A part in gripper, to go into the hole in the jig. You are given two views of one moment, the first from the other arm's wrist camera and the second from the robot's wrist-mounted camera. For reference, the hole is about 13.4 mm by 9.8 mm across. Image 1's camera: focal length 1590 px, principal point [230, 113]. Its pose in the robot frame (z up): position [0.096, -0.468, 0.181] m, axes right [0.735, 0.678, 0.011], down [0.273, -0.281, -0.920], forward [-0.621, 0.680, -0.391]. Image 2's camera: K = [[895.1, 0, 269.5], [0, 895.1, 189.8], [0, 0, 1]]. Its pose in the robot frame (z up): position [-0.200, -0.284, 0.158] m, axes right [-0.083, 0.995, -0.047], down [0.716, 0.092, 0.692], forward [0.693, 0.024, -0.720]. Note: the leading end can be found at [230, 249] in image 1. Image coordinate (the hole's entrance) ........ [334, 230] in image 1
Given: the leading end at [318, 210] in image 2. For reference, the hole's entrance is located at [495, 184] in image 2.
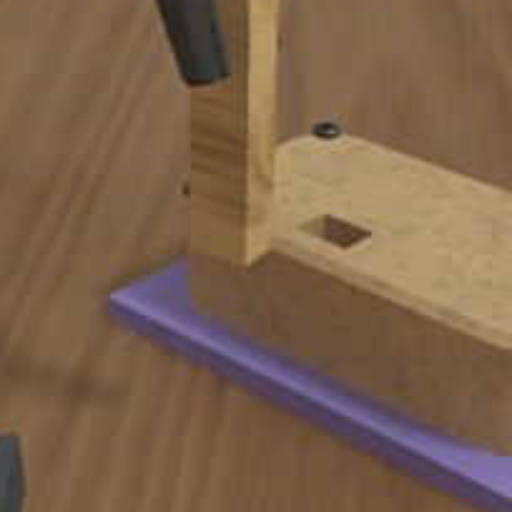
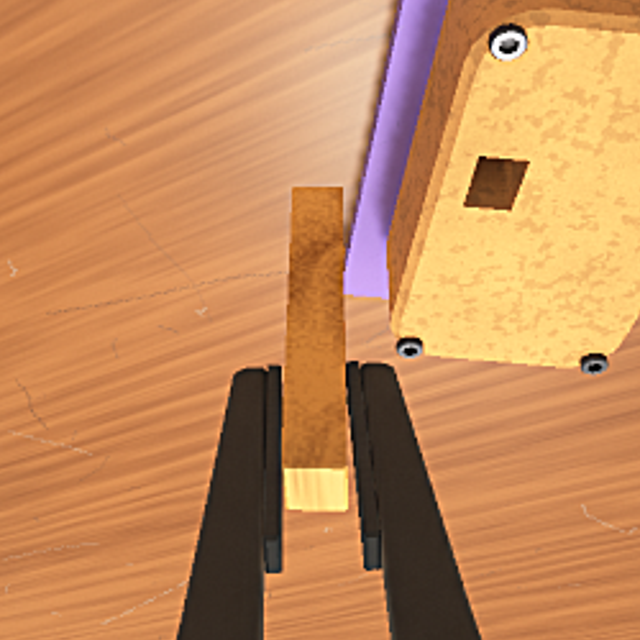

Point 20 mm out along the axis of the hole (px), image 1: [338, 141]
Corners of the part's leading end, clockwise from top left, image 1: [192, 249], [217, 233], [268, 249], [245, 266]
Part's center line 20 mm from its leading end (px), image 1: [232, 152]
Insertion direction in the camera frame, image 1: [-0.01, 0.92, 0.39]
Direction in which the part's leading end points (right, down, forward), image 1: [-0.01, 0.92, 0.39]
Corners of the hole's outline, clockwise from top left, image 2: [479, 156], [530, 160], [511, 211], [462, 206]
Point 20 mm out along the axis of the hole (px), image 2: [510, 262]
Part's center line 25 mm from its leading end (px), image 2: [317, 317]
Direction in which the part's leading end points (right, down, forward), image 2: [0.05, -0.69, 0.72]
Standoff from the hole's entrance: 9.4 mm
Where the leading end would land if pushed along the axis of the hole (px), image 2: [318, 175]
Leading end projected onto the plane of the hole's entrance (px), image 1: [230, 293]

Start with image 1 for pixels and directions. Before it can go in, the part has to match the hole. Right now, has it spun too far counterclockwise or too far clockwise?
counterclockwise

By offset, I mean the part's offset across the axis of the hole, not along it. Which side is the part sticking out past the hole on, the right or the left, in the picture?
left

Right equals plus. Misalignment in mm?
-20.4 mm

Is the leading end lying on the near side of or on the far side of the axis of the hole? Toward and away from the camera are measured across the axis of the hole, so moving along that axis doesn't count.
Near side

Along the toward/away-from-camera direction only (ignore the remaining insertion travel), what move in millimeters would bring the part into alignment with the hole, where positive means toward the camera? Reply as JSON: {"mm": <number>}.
{"mm": -27.3}

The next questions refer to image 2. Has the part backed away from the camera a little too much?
No

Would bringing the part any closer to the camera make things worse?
Yes
